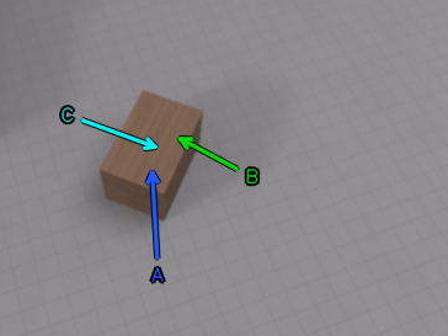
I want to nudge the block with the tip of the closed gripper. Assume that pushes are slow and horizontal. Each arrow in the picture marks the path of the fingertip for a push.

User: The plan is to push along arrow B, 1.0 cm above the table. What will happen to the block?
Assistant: It slides, and turns counterclockwise by about 30° (seen from above).
